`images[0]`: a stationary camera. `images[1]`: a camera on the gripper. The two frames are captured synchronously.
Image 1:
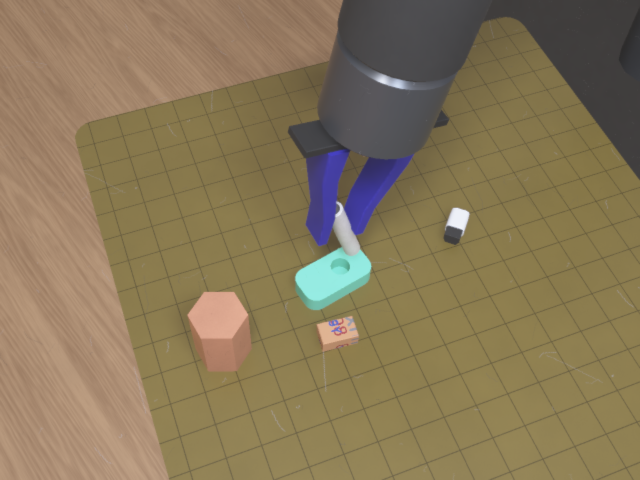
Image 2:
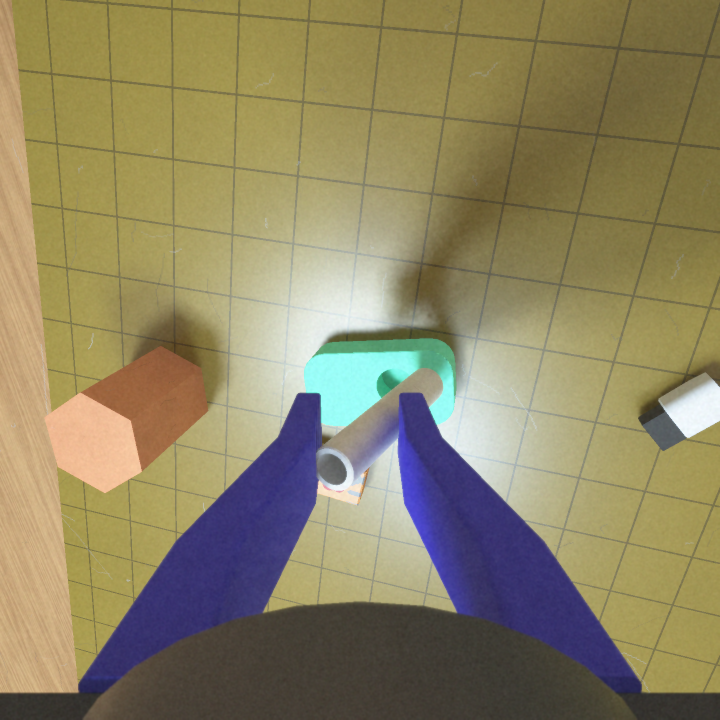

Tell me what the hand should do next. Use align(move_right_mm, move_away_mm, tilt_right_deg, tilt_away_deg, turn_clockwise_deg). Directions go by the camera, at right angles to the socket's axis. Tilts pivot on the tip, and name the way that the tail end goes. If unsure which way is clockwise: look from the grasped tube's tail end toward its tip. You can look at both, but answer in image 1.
align(-7.1, -11.1, 14, 9, 0)

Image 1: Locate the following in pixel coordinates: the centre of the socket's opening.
(340, 266)

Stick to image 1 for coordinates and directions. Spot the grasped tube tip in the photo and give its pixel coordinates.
(351, 248)

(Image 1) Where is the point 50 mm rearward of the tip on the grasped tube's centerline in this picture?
(337, 217)

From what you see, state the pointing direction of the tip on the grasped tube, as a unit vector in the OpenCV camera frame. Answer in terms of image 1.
[0.23, 0.42, 0.88]

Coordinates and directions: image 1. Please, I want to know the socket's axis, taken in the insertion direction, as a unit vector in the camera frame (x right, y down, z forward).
[-0.02, 0.55, 0.84]

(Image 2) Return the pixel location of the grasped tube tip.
(426, 384)

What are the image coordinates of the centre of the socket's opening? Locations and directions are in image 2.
(395, 386)

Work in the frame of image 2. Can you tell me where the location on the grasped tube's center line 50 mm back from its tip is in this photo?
(357, 446)

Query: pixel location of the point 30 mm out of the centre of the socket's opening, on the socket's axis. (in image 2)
(381, 422)

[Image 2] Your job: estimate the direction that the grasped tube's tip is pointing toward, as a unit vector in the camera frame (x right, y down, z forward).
[0.47, -0.30, 0.83]

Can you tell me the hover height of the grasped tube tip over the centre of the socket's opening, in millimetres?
8.7 mm

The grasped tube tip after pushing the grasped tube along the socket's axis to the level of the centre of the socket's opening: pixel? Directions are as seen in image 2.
(428, 375)

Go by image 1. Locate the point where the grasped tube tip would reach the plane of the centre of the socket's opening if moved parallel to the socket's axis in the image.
(351, 254)
